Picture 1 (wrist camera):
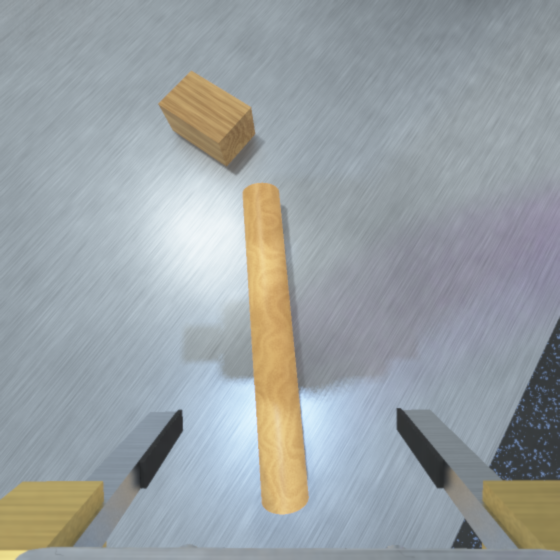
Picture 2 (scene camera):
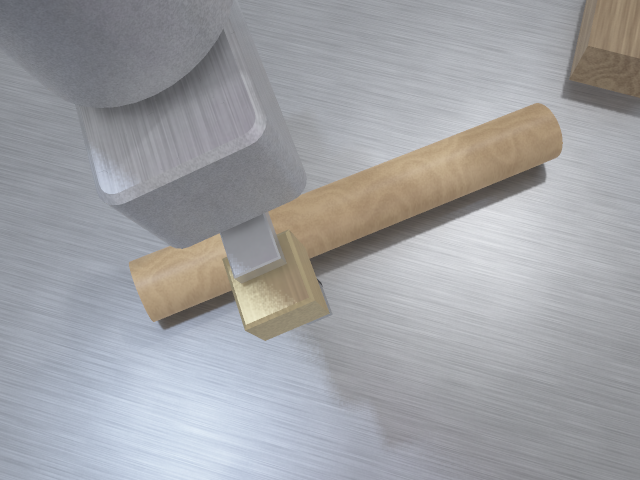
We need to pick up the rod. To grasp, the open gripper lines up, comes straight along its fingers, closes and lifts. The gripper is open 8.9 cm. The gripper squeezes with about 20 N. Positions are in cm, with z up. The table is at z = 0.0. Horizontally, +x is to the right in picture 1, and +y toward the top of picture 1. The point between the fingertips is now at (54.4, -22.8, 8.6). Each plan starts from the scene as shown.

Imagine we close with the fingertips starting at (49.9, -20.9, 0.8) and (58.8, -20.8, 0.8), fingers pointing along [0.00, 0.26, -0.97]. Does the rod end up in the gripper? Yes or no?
Yes

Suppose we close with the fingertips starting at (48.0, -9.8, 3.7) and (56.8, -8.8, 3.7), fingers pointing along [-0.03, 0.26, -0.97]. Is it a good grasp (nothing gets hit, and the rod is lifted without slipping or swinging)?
No

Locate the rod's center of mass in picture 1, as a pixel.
(271, 326)

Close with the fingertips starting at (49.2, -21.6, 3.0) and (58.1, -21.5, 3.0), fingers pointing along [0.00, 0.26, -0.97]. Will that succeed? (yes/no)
no

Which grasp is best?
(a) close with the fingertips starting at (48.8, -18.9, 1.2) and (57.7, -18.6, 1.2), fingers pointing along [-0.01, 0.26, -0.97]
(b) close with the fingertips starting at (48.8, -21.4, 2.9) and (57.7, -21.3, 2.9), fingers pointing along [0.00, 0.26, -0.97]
(a)

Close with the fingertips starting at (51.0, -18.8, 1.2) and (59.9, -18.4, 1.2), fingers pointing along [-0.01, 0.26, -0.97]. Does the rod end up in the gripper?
Yes

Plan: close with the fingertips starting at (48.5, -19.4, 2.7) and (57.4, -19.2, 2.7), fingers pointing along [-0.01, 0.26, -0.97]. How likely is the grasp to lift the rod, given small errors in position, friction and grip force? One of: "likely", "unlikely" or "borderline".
unlikely

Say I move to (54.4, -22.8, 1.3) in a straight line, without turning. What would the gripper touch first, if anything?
Nothing

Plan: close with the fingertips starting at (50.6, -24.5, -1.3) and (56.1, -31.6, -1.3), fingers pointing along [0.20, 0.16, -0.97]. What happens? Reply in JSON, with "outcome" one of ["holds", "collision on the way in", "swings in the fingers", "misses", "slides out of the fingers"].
{"outcome": "collision on the way in"}
